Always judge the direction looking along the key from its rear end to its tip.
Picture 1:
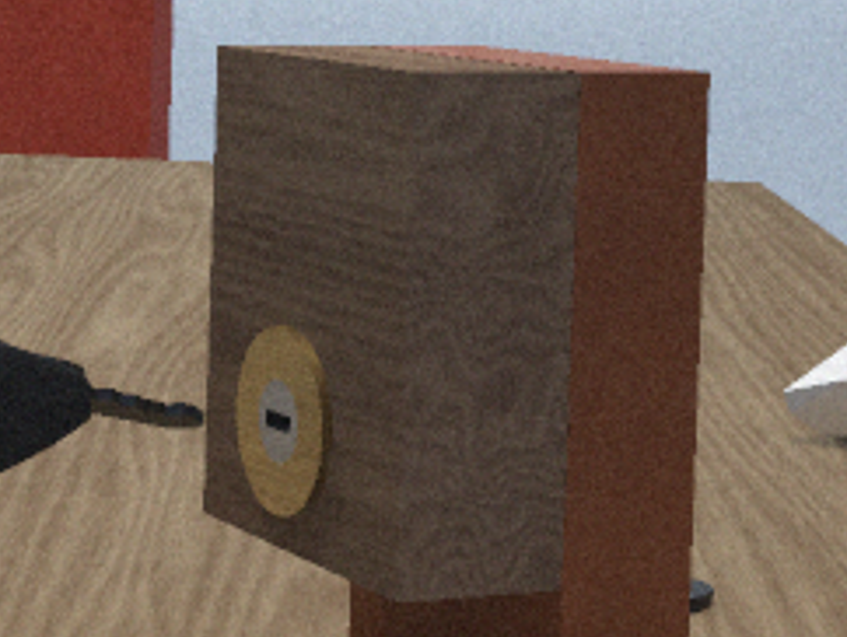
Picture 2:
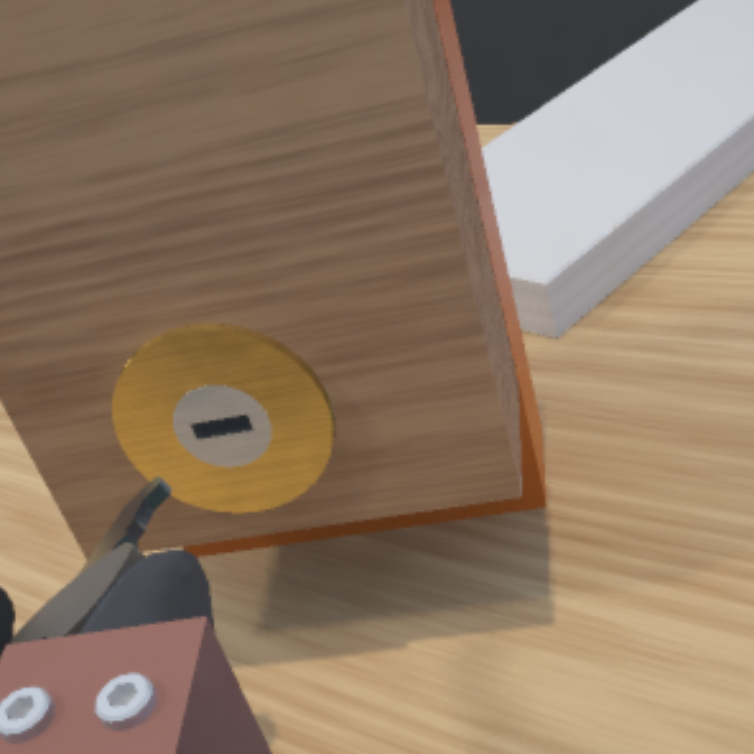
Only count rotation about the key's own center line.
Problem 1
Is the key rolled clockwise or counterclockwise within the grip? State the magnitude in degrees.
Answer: counterclockwise, 27°

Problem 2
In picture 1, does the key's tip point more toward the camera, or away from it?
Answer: away

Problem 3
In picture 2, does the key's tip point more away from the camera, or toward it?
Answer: away
